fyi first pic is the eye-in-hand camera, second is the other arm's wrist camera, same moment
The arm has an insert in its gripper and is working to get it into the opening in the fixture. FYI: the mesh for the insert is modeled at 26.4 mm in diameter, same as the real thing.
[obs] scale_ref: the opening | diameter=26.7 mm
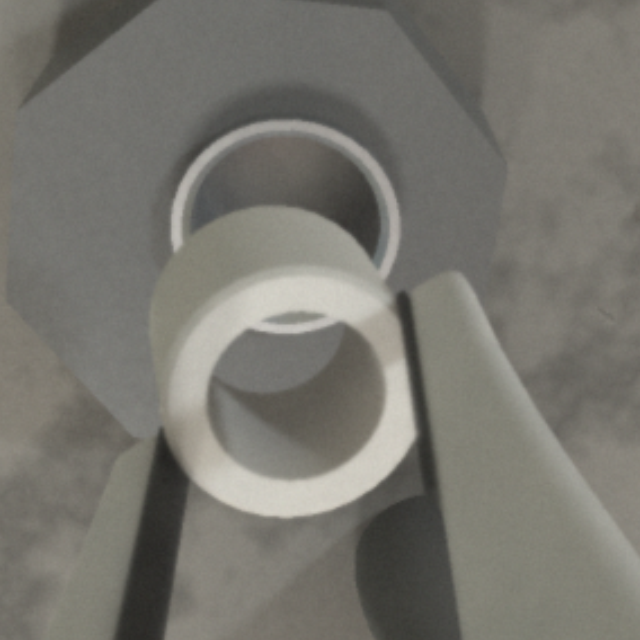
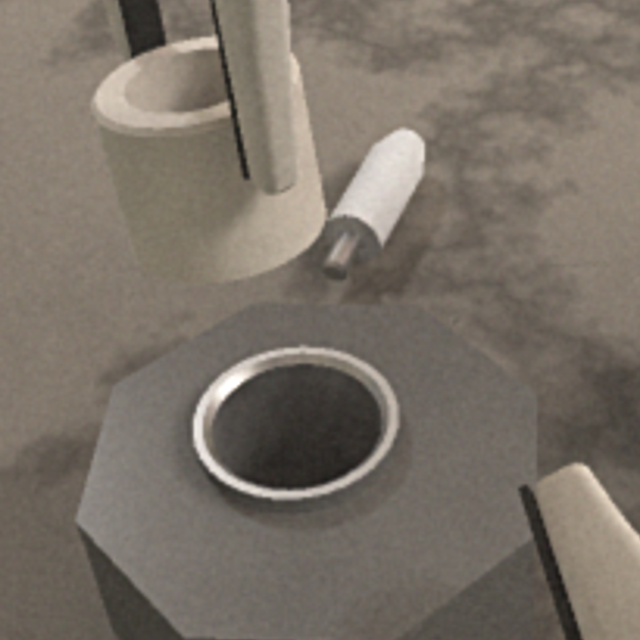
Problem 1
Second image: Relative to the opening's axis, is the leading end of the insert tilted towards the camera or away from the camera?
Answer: Towards

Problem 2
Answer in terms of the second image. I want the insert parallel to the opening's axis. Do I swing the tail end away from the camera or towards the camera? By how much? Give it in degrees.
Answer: Towards, 9°

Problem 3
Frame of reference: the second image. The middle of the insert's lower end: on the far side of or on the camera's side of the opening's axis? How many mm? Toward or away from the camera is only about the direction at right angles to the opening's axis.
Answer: Camera's side, 1.1 mm

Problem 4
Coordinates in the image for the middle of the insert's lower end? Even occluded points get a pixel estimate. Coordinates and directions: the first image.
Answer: (268, 319)

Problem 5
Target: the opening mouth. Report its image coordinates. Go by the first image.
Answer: (285, 229)

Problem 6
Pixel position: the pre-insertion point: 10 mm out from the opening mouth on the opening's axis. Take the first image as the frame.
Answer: (285, 256)

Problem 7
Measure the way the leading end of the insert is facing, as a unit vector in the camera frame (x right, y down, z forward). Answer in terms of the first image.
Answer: [-0.16, -0.26, 0.95]

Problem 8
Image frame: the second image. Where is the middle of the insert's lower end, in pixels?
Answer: (228, 227)

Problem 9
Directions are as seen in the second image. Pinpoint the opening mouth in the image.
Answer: (295, 419)

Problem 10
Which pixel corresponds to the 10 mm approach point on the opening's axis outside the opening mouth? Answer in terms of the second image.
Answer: (289, 374)

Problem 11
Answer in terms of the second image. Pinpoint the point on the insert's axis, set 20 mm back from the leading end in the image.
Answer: (196, 91)

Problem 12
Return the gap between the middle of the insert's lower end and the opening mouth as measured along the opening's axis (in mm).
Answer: 40.4 mm

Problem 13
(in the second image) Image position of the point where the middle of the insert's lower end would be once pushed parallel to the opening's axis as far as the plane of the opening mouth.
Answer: (263, 429)

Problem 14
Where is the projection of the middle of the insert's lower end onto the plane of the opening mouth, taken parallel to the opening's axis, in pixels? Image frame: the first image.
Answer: (273, 195)

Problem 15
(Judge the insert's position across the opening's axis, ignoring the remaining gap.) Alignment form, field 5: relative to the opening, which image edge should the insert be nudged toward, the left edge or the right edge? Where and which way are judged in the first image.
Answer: Right edge

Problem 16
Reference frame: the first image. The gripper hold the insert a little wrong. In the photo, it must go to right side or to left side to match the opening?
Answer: Right side
